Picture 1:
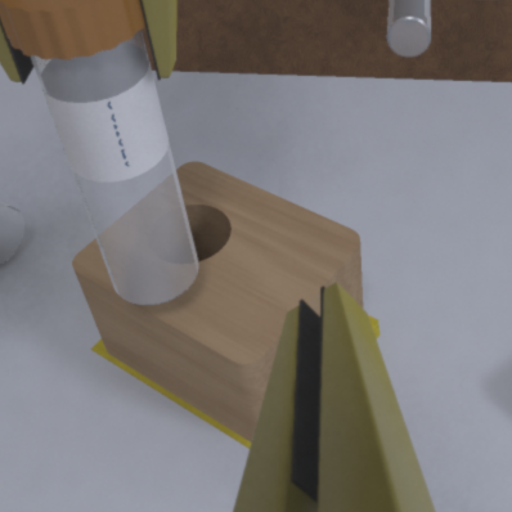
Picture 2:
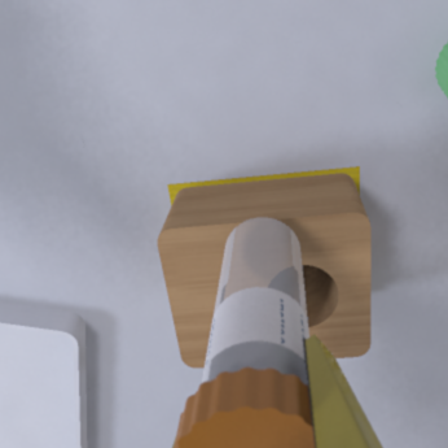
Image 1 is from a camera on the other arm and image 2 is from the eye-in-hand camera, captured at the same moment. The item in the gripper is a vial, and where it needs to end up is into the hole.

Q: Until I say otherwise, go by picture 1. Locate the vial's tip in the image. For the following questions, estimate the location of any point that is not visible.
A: [156, 273]

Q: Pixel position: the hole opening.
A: [189, 233]

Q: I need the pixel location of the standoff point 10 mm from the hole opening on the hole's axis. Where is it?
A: [184, 212]

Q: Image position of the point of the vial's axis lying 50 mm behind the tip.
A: [118, 147]

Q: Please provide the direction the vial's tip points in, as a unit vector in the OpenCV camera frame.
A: [0.06, 0.72, 0.69]

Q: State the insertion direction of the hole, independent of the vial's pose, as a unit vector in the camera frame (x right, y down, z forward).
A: [0.06, 0.72, 0.69]

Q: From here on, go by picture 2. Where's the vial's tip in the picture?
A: [262, 251]

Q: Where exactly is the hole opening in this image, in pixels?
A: [302, 297]

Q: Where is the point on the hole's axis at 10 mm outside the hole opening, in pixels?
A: [303, 310]

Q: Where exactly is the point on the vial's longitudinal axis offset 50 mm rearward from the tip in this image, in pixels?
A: [259, 330]

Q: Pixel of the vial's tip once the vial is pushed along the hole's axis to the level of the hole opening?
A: [263, 237]

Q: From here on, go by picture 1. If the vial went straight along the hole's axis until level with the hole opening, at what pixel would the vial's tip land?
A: [164, 300]

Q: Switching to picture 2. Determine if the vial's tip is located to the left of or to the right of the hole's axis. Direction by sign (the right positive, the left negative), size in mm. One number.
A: -13.9

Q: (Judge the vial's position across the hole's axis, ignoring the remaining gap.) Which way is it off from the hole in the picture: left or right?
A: Left

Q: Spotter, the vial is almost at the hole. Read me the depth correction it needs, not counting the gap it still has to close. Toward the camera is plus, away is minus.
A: -26.0 mm

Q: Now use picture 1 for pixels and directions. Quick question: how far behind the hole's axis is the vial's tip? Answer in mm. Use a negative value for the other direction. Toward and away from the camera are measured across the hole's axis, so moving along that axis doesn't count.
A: -26.1

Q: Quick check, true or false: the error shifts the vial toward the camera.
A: True
